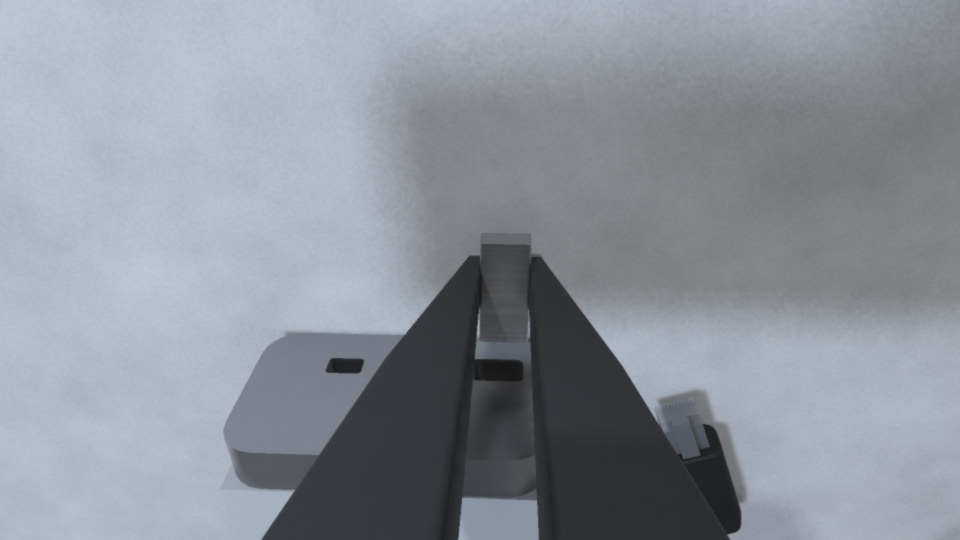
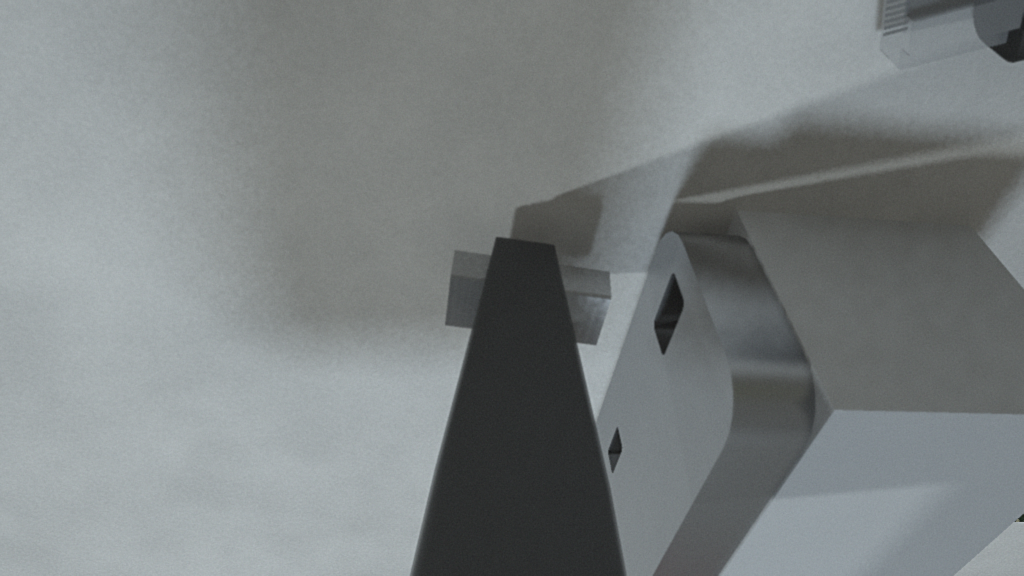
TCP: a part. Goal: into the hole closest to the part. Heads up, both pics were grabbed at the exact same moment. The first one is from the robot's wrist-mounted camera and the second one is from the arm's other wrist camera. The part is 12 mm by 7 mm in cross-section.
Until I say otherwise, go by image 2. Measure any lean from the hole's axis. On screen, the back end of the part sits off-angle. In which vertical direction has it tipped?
Up

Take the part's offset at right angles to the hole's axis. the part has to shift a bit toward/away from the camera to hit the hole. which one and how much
away, 1.5 mm

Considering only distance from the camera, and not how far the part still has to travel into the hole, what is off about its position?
It is too close to the camera

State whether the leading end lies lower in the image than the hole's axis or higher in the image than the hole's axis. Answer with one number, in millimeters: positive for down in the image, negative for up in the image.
-0.5

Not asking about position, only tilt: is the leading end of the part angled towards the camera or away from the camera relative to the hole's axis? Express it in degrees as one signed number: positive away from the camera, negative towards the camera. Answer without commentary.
-5

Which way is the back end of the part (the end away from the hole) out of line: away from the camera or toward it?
Away from the camera

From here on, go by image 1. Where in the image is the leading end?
x=503, y=335

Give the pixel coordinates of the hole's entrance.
x=497, y=369

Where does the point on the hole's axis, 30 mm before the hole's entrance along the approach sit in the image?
x=498, y=274

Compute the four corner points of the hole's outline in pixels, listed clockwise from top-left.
x=472, y=358, x=523, y=359, x=523, y=381, x=470, y=380

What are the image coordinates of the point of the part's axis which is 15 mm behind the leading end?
x=504, y=281

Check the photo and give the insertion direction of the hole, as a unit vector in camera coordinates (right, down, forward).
[0.00, 0.85, 0.53]

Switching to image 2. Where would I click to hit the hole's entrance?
x=668, y=314

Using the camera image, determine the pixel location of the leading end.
x=602, y=308

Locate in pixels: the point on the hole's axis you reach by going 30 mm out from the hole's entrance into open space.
x=499, y=307

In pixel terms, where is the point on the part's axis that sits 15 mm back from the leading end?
x=516, y=297

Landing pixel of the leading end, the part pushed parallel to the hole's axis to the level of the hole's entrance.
x=671, y=311

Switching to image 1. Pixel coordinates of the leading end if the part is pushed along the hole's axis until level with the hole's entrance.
x=502, y=371

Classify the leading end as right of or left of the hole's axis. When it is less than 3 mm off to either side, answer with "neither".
neither

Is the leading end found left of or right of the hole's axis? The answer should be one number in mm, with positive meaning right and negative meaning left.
1.4

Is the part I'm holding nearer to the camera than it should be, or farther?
It's nearer than it should be.

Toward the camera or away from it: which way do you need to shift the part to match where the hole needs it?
Away
